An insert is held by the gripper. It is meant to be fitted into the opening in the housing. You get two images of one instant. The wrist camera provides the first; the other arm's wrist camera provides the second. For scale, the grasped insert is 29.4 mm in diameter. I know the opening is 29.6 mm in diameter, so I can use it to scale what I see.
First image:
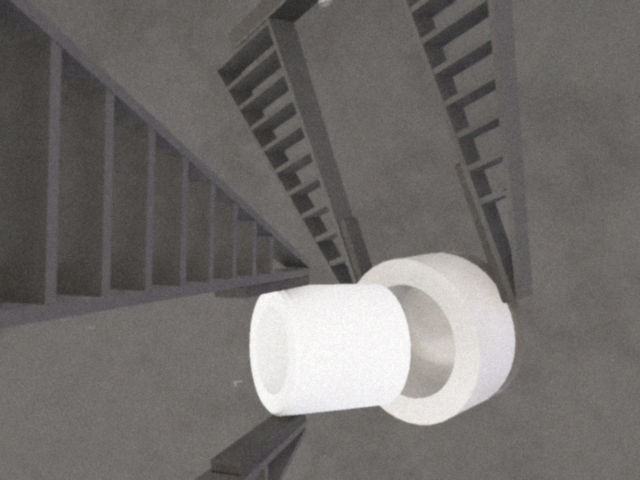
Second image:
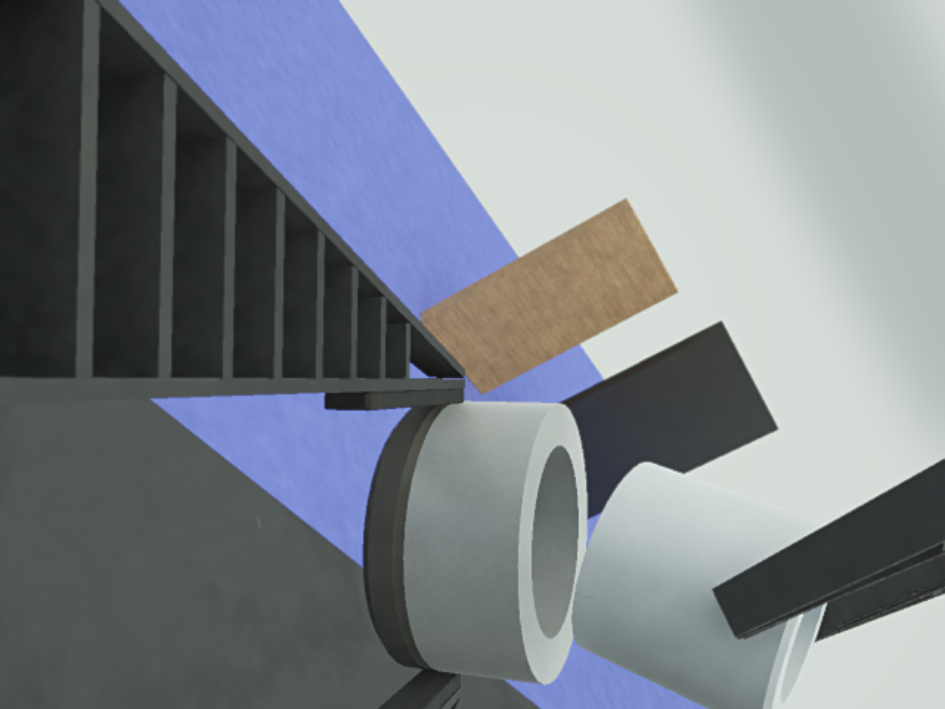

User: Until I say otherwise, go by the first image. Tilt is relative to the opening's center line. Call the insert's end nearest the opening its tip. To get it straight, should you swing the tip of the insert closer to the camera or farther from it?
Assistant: farther

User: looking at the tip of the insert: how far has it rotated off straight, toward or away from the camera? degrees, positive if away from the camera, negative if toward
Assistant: -15.3°

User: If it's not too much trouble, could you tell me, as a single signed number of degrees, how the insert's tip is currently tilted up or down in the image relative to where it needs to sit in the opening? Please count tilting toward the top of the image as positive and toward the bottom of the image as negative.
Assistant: -11.2°

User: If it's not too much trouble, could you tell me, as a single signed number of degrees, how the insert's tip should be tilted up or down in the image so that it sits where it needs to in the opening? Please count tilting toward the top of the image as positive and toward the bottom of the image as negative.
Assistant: +11.2°

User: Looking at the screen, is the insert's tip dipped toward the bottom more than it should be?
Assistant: Yes

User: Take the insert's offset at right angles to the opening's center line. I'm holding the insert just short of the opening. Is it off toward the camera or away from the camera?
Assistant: It's off away from the camera.

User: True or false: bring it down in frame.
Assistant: True

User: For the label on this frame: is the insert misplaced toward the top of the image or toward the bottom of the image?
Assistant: Top

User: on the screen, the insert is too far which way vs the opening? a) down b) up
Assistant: b
